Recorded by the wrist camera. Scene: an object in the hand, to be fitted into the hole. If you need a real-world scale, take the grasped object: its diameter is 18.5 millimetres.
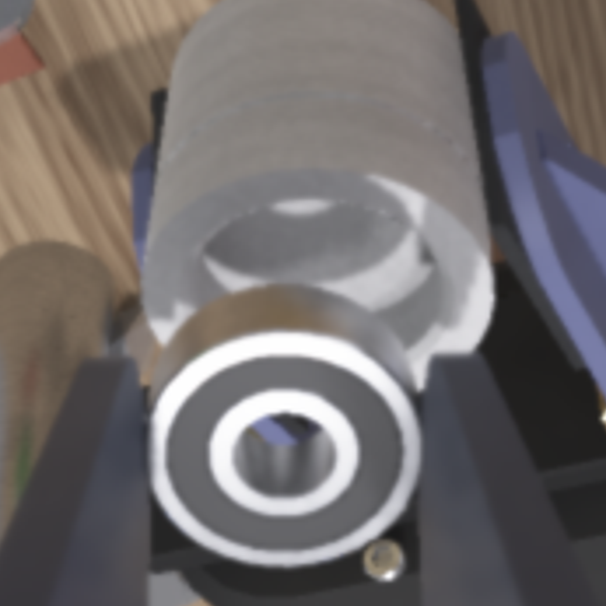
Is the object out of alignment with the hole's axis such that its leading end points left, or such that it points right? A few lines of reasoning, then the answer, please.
Leading end at (283, 402)
10 mm back along its center line: (284, 484)
If it were straight, that would be at (276, 521)
The difference has a component of 6.2 px right
At about 15.62 px/mm, that's 6.2 / 15.62 = 0.4 mm
Its back end leans asin(0.4 / 10) = 2° that way, so its leading end points left
So: left

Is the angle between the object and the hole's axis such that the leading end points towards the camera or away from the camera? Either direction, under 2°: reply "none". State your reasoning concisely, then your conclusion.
If it were straight, the object would be seen about 51° from end-on
It's seen about 31° from end-on
Its back end leans 51 - 31 = 20° towards the camera, so its leading end points away from the camera
So: away

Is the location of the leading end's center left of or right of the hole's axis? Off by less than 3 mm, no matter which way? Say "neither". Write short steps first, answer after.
Leading end at (283, 402), hole at (316, 300)
Gap along the axis ≈ 12.1 mm
Pushed straight in, it lands at (290, 277)
Its miss has a component of 27.3 px left
Scale that way ≈ 13.3 px/mm
Offset = 27.3 / 13.3 = 2.1 mm
So: neither

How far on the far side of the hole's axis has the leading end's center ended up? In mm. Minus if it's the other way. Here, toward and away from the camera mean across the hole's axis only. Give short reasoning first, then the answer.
Leading end at (283, 402), hole at (316, 300)
Gap along the axis ≈ 12.1 mm
Pushed straight in, it lands at (290, 277)
Its miss has a component of 22.3 px towards the camera
Scale that way ≈ 9.18 px/mm
Offset = 22.3 / 9.18 = 2.4 mm
So: -2.4

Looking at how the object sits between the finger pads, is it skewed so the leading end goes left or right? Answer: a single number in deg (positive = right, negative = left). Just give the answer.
0

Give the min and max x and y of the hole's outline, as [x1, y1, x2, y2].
[190, 207, 443, 382]

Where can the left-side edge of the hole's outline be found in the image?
(190, 294)

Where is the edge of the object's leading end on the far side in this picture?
(280, 510)

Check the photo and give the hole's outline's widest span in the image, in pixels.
253

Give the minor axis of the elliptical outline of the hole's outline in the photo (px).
174

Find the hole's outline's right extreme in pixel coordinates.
(443, 306)

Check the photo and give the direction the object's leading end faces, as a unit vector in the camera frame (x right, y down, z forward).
[-0.04, -0.50, 0.87]

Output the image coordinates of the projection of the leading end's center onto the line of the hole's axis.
(312, 425)

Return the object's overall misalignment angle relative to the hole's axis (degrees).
20
